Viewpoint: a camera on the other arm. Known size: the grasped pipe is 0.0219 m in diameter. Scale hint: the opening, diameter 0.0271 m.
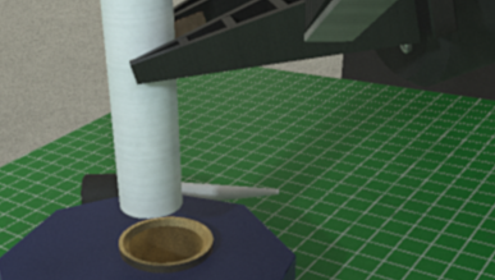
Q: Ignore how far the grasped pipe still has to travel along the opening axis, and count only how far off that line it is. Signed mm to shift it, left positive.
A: -4.2 mm
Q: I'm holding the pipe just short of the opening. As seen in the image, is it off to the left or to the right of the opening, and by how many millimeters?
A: To the left, 4.2 mm
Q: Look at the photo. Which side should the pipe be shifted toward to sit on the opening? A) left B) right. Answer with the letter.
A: B
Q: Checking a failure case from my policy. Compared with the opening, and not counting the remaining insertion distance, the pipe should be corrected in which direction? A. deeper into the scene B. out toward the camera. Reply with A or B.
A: B
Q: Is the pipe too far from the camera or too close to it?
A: Too far from the camera, by 2.1 mm.
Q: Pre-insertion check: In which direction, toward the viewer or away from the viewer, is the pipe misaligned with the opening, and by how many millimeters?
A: Away from the viewer, 2.1 mm
